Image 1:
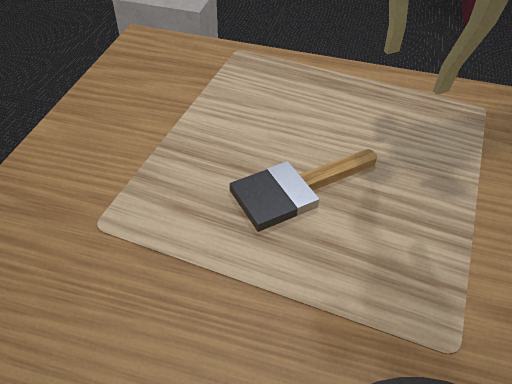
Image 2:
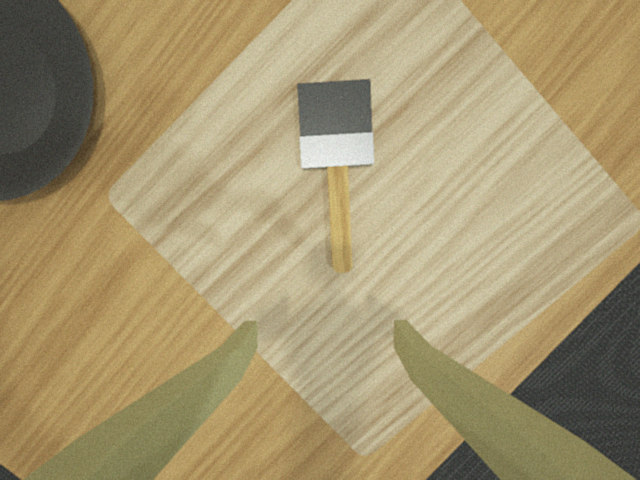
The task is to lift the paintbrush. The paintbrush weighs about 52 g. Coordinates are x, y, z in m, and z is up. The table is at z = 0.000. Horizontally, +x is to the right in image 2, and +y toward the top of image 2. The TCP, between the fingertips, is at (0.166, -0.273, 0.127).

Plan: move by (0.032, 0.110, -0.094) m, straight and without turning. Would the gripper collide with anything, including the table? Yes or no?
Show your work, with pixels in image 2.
Path of the gripper's tip: (325, 334) to (365, 149)
Height above the table: 0.127 m to 0.033 m
Nothing is in the way.
Answer: No
